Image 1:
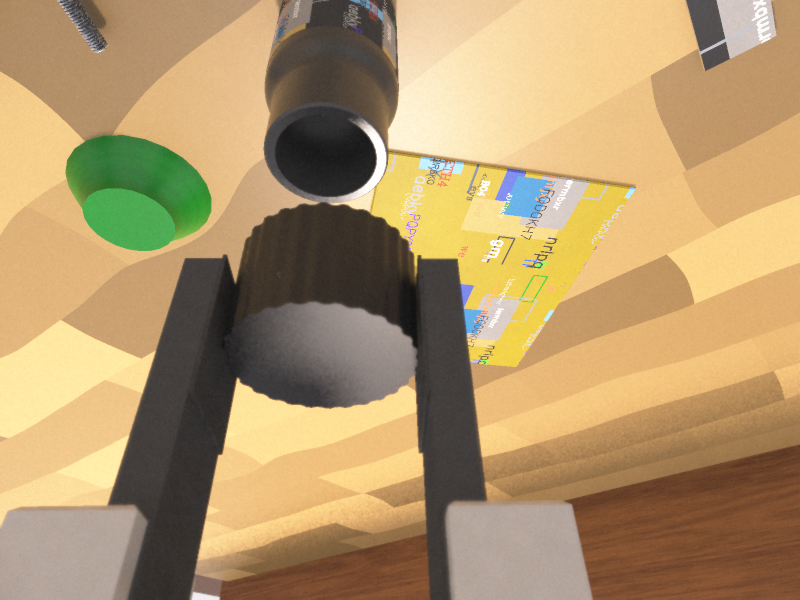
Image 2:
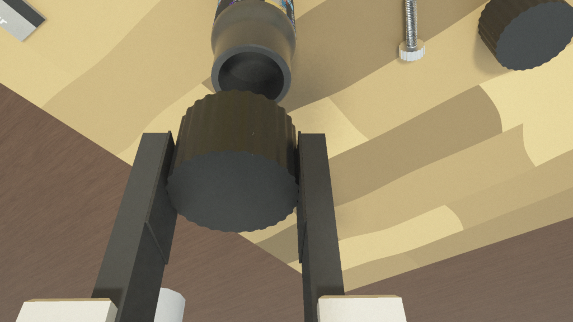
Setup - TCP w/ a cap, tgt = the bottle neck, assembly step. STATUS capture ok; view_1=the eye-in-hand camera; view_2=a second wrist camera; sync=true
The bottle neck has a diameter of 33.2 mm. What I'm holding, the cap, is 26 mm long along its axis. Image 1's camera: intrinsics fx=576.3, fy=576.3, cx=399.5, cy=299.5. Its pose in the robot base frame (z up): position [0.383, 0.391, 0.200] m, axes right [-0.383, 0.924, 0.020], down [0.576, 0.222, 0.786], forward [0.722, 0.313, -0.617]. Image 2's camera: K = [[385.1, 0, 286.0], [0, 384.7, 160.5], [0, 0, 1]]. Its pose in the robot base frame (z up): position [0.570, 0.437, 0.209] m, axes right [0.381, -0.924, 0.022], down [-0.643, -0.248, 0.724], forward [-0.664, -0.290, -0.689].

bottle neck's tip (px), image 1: (326, 158)
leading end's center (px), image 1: (329, 266)
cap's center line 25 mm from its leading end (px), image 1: (322, 357)
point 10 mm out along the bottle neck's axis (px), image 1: (324, 183)
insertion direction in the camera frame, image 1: [-0.02, -0.79, 0.62]
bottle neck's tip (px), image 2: (251, 81)
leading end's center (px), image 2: (238, 136)
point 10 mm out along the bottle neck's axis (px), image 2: (250, 95)
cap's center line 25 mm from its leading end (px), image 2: (234, 193)
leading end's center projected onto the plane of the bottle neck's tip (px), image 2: (244, 76)
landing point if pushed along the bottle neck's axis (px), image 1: (337, 165)

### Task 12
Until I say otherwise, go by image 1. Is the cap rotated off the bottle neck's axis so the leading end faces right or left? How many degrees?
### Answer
right, 1 deg

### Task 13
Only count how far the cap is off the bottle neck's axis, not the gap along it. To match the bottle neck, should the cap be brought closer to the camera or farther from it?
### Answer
Closer

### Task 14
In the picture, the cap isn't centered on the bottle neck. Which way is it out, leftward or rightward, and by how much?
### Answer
Rightward, 3.0 mm

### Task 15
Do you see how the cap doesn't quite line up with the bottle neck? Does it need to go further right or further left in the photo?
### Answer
It needs to go further left.

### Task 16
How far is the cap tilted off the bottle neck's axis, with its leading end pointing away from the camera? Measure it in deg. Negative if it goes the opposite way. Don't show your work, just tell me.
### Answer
0
